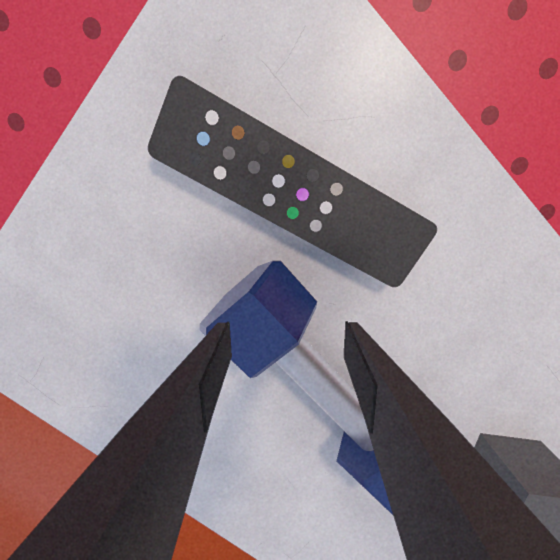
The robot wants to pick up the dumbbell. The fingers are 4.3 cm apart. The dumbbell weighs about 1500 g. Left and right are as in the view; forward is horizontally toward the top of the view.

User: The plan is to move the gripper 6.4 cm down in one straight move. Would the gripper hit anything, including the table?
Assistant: Yes.

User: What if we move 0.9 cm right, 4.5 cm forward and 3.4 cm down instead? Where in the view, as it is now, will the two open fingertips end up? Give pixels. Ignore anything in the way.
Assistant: [260, 212] and [356, 211]

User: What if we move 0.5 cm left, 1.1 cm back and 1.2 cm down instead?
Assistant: [226, 349] and [325, 349]
